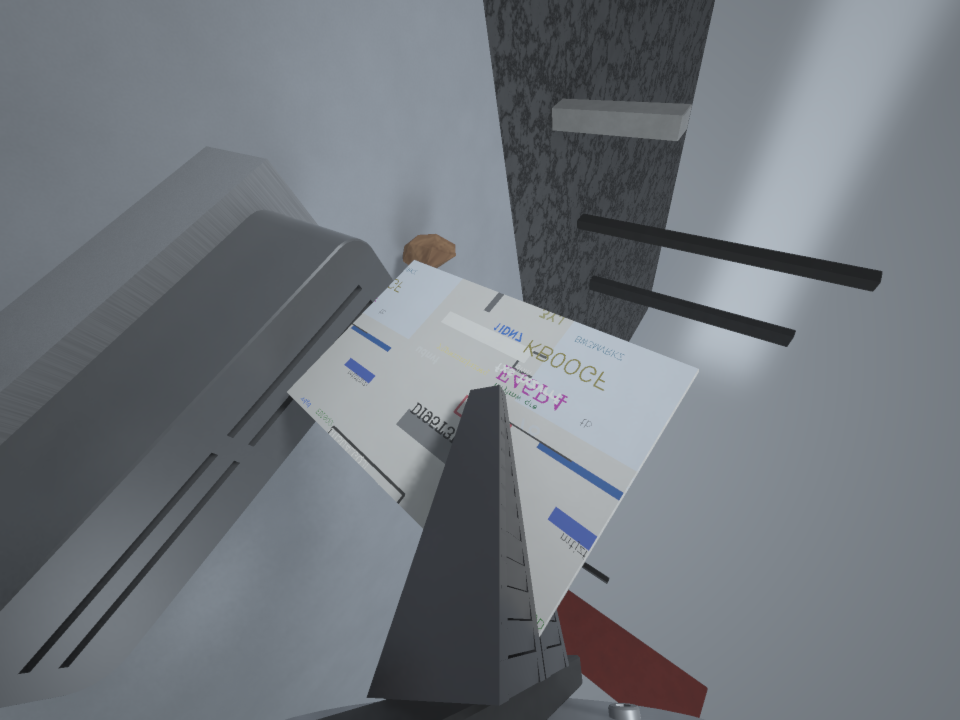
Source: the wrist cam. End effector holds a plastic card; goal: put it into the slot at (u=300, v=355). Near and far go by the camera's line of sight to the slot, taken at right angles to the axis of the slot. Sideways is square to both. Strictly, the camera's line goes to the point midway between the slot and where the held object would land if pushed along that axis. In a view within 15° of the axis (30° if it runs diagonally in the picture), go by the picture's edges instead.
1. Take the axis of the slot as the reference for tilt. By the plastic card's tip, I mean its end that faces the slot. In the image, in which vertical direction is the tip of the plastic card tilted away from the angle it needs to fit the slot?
Up
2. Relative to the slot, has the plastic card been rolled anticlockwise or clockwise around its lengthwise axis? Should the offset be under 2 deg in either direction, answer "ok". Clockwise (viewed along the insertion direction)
ok
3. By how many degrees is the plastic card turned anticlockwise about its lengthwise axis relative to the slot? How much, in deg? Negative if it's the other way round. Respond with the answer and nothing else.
0
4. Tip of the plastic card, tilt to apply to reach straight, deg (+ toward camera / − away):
6°
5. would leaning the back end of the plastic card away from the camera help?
yes
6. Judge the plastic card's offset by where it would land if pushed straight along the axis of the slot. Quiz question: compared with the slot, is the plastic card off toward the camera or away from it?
Away from it
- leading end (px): x=355, y=322
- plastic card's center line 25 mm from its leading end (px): x=406, y=354
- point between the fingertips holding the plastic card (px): x=491, y=397
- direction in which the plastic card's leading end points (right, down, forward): [-0.73, -0.38, 0.57]
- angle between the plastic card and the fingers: 50 deg
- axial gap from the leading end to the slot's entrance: 0.0071 m
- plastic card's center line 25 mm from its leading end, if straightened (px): x=415, y=351
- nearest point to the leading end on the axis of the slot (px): x=315, y=364
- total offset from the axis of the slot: 0.0167 m
